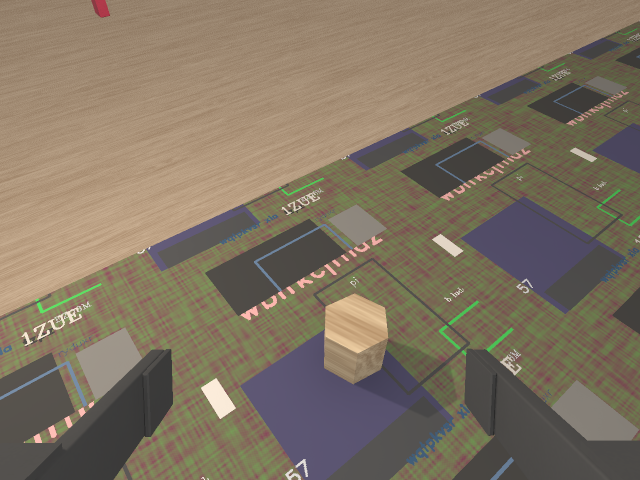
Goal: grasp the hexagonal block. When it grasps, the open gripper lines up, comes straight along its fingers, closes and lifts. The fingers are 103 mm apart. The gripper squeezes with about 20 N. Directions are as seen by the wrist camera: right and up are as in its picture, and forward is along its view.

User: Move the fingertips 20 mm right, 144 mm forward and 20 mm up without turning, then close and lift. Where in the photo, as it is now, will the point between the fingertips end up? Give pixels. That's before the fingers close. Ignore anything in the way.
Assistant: (349, 280)

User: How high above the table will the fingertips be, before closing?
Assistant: 56 mm

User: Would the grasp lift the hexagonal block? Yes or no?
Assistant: No
